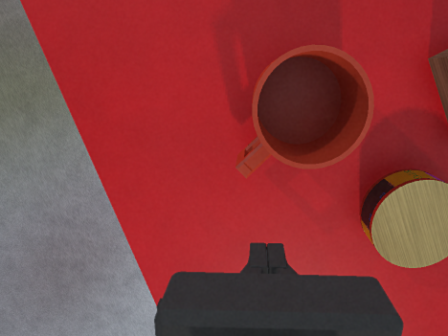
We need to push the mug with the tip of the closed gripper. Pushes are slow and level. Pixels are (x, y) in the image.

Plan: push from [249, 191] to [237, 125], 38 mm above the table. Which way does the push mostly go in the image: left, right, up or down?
up

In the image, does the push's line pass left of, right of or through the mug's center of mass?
Left of it

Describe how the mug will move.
It slides, and turns clockwise by about 30° (seen from above).
